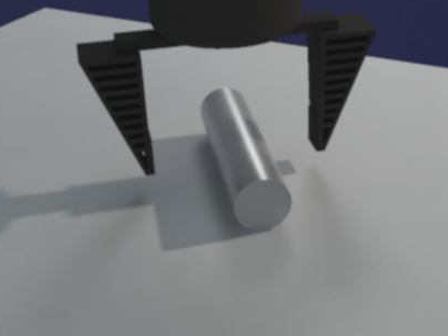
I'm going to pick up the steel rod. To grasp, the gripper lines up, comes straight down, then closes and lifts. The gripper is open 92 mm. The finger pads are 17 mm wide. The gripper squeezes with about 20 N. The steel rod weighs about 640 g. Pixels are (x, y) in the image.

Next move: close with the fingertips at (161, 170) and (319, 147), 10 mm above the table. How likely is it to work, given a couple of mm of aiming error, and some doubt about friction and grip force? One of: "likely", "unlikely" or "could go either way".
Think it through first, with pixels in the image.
Way in: clear.
The fingers overlap it by 19 mm from their tips.
Width at the pads: 29 mm
Once gripped, the pads press on it head-on.
Weight: about 640 g
Center of mass: (241, 152), 1 mm horizontally from the middle of where it's gripped
The pads can hold that.
Answer: likely
